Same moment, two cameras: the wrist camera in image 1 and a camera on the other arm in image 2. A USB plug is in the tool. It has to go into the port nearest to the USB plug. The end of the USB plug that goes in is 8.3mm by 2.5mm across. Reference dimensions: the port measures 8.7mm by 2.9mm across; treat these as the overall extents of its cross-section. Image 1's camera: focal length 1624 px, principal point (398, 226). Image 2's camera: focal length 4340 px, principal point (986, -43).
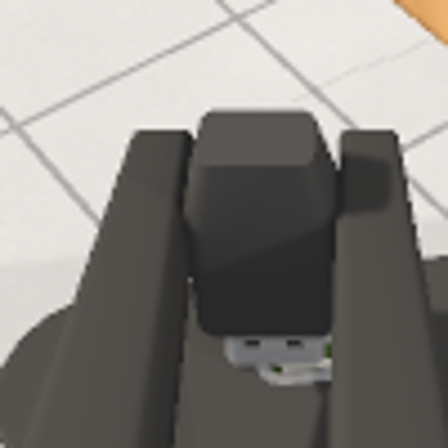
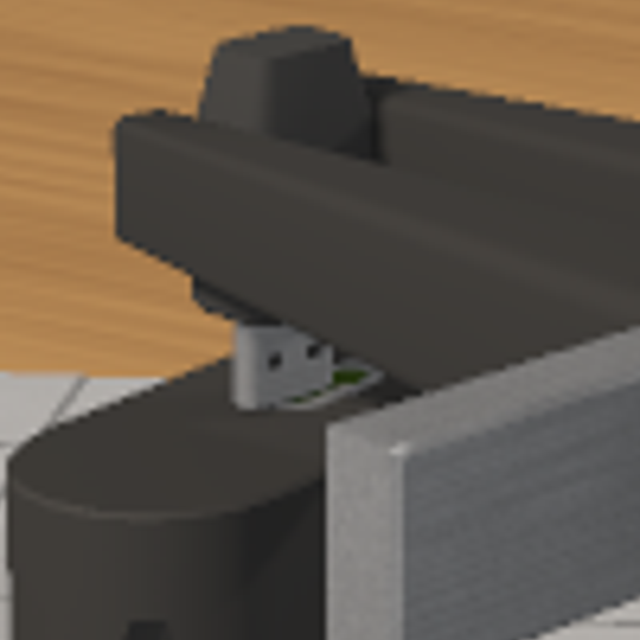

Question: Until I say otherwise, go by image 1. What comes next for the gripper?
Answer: Twist the USB plug 7° counterclockwise, as seen from its rear end. Move the USB plug 4 mm right and 1 mm toward the camera. Then guide it straight in.
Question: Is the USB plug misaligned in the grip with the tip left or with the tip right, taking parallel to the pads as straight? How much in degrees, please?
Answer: 0°
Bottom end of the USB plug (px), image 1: (276, 355)
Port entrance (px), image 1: (319, 357)
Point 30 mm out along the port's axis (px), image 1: (295, 101)
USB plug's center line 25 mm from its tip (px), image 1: (257, 147)
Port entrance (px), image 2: (322, 386)
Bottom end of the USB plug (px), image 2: (283, 396)
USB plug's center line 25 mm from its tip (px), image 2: (283, 55)
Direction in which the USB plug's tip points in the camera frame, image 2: [-0.04, 0.97, 0.23]
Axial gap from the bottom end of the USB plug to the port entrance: 0 mm
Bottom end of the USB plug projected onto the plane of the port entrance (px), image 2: (283, 399)
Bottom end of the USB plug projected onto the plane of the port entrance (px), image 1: (276, 357)
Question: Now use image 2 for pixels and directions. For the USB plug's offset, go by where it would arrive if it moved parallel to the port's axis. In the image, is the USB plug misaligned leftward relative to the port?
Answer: Yes
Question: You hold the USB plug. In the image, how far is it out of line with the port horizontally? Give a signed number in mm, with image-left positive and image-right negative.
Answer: +3 mm
